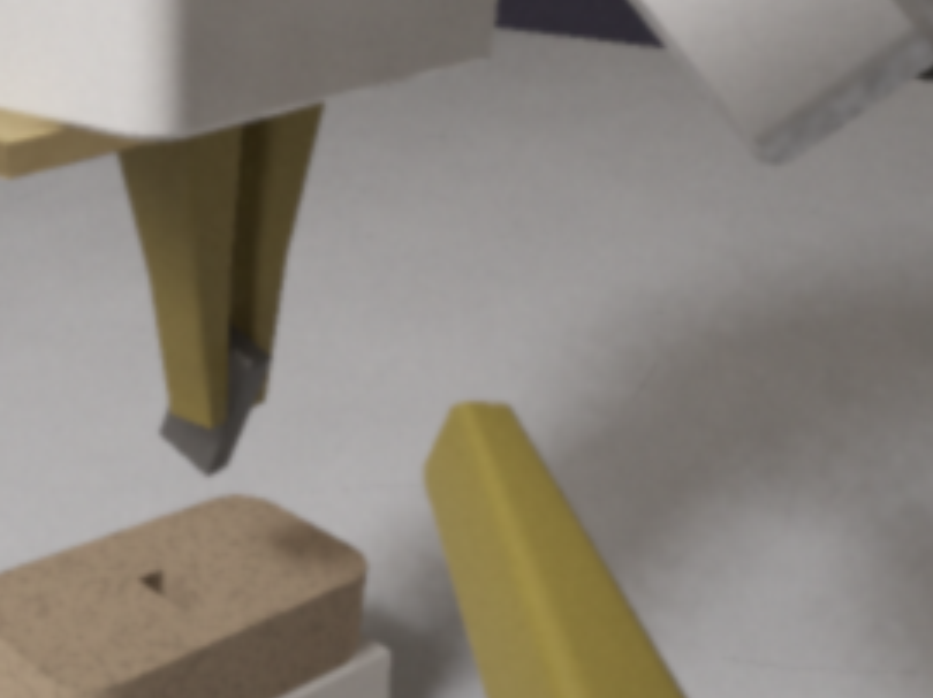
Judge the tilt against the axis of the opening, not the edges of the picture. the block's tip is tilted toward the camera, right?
no
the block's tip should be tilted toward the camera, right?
yes
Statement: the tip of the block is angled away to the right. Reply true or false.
false
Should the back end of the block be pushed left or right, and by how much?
Left, 13°
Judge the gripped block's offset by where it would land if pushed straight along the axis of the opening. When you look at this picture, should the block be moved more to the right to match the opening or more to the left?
left
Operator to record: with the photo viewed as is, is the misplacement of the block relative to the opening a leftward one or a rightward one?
Rightward
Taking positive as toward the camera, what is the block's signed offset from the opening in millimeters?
+2.2 mm
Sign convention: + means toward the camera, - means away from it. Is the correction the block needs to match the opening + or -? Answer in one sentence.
The correction is -.
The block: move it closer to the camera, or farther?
Farther
